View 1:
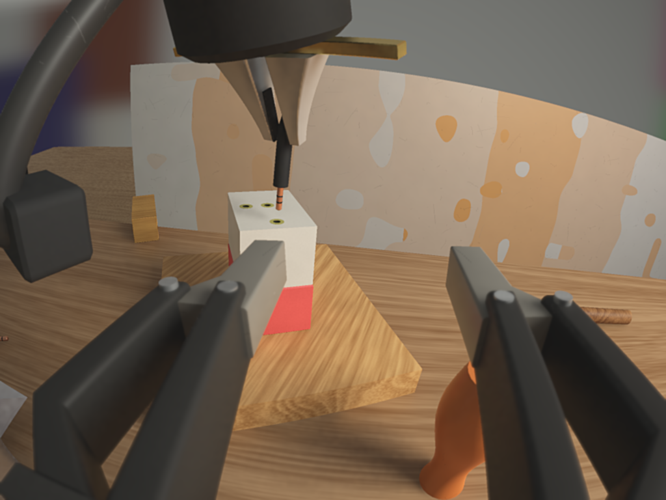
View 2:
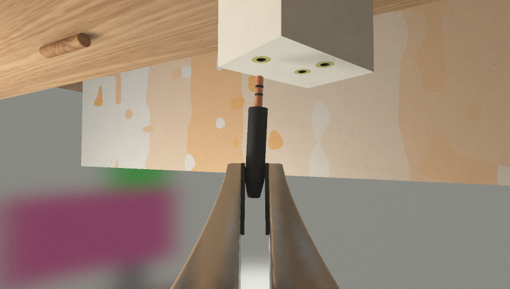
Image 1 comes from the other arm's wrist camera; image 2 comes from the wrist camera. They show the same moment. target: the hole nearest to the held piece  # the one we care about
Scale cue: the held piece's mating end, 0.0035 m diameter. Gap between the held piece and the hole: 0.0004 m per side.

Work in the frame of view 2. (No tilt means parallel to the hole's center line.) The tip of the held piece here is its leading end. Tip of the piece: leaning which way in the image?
Right
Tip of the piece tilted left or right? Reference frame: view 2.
Right
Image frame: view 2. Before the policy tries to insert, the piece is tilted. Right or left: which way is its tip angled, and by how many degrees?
Right, 3 degrees
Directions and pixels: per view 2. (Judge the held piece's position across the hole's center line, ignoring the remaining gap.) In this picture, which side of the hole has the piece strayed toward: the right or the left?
It has strayed toward the left.
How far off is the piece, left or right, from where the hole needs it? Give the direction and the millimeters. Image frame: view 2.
0.7 mm left
